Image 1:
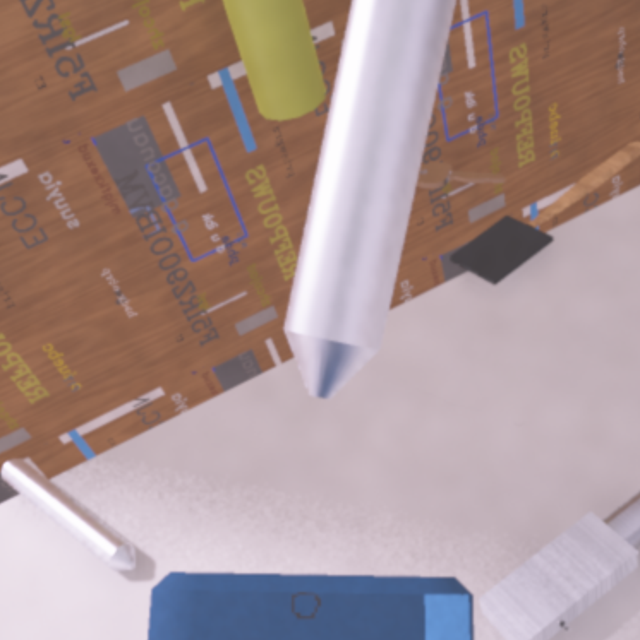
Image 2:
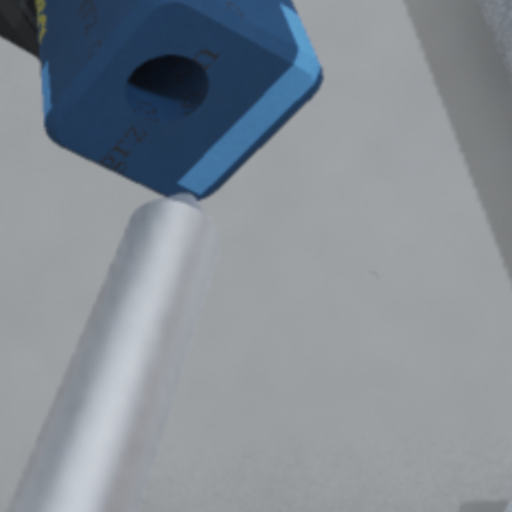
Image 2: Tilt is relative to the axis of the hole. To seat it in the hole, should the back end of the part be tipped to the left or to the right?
right

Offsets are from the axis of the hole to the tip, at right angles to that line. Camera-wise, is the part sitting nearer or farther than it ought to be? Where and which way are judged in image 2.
farther

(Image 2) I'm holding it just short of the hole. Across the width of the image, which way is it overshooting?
To the left.

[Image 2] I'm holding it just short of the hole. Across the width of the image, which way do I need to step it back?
To the right.

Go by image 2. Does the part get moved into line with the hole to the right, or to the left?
right

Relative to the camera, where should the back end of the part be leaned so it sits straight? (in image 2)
Away from the camera

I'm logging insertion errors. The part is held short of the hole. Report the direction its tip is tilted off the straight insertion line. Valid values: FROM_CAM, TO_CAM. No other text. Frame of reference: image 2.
FROM_CAM

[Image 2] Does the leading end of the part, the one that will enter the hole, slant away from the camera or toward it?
away
